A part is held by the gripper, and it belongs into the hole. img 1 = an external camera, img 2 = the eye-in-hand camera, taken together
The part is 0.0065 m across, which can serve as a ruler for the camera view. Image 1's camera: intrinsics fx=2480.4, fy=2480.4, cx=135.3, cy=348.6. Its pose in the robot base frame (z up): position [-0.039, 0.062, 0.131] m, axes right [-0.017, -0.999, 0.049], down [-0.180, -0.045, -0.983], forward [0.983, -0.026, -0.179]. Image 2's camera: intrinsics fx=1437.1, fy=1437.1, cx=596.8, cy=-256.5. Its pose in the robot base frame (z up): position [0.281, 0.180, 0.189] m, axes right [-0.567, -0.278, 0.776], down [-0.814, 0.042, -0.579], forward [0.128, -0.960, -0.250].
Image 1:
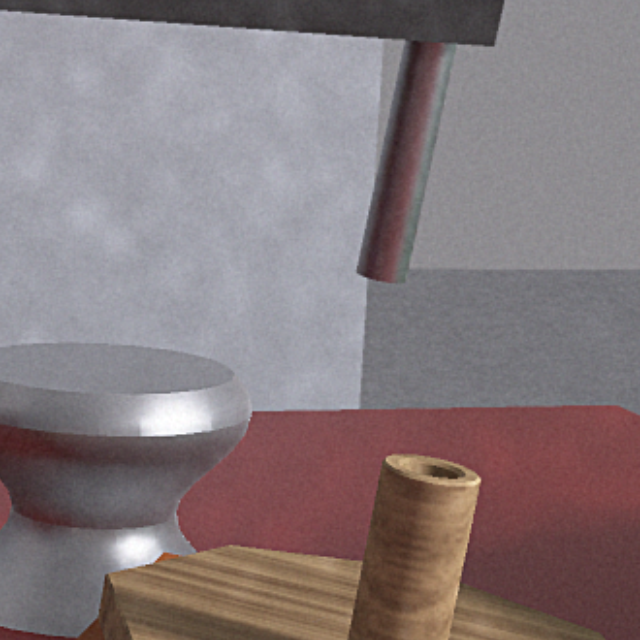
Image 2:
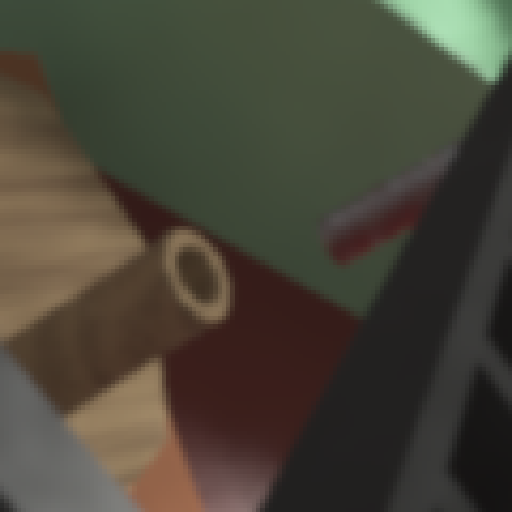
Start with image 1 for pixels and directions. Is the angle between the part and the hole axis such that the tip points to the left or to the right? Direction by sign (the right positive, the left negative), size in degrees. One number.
-1
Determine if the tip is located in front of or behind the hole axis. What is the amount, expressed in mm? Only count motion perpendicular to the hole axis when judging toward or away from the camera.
In front, 6.8 mm
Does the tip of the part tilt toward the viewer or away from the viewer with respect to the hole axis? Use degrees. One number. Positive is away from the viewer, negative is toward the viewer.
2
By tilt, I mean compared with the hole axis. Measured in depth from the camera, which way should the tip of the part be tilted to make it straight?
Toward the camera
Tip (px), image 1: (381, 276)
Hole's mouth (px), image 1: (431, 468)
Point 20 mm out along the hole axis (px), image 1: (461, 321)
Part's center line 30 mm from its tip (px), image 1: (430, 44)
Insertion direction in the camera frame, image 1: [-0.17, 0.96, 0.21]
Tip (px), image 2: (334, 240)
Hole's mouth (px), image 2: (198, 273)
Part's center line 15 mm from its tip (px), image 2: (436, 181)
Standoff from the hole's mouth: 24.9 mm
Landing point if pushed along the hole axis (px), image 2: (174, 342)
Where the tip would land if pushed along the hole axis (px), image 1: (345, 463)
